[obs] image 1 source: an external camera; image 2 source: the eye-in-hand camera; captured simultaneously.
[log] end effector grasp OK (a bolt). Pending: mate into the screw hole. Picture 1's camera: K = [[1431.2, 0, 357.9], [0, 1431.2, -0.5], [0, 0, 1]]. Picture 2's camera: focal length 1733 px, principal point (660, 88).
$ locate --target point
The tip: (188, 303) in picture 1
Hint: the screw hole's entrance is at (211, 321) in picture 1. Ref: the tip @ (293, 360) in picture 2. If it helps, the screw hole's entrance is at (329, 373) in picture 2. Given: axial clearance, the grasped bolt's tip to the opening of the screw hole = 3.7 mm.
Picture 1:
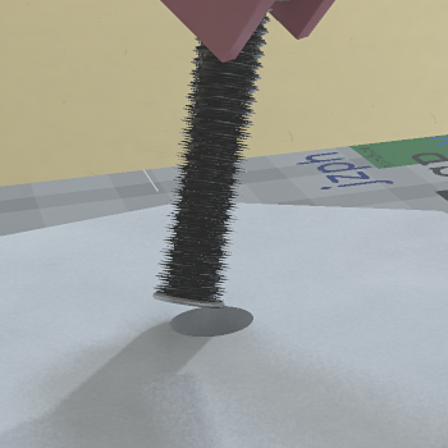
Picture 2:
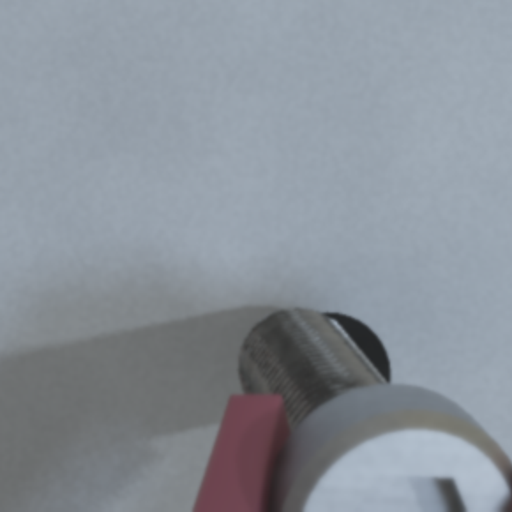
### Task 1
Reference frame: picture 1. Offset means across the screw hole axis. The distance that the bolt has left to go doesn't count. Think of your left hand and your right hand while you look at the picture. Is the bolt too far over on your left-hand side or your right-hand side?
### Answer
It's too far over on the left-hand side.

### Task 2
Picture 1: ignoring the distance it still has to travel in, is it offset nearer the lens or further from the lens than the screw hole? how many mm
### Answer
nearer the lens, 1 mm

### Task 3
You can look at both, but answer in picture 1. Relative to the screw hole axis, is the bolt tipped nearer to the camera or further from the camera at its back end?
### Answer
Further

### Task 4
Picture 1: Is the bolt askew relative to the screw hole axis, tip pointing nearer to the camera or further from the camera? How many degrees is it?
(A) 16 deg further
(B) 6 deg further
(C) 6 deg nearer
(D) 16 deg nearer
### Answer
D

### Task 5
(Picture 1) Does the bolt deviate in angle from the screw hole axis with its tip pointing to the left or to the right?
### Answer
Left

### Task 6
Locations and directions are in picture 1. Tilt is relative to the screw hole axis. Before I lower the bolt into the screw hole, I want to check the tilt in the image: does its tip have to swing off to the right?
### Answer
Yes
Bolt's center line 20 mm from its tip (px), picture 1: (208, 177)
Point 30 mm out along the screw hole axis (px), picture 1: (201, 138)
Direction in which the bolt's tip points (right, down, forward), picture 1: [-0.15, 0.98, -0.16]
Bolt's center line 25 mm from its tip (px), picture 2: (330, 418)
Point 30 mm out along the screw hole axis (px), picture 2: (261, 446)
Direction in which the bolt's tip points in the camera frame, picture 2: [-0.34, -0.07, 0.94]
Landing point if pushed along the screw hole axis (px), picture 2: (301, 353)
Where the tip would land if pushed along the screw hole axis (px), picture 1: (189, 325)

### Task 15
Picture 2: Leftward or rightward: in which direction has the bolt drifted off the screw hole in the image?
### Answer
Leftward
